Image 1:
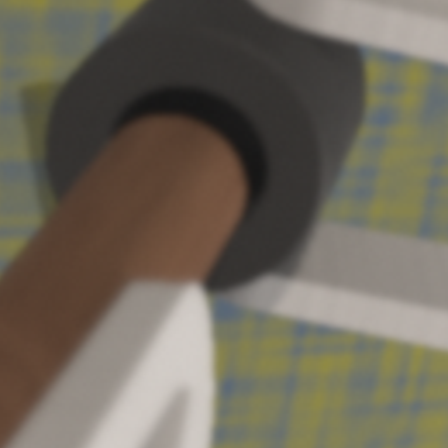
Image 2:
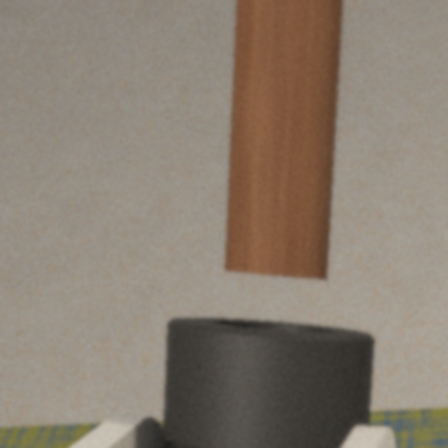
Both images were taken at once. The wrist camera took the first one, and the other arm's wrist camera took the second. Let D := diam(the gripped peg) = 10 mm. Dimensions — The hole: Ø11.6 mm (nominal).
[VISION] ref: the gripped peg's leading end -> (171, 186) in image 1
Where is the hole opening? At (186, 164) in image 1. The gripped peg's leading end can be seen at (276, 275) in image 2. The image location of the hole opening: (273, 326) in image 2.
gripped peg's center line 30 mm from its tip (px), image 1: (59, 346)
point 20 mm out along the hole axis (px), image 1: (121, 257)
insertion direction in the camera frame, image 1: [-0.04, -0.35, 0.93]
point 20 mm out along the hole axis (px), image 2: (284, 123)
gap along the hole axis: 5 mm
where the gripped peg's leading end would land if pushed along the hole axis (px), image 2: (273, 326)
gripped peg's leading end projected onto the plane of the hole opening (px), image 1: (186, 164)
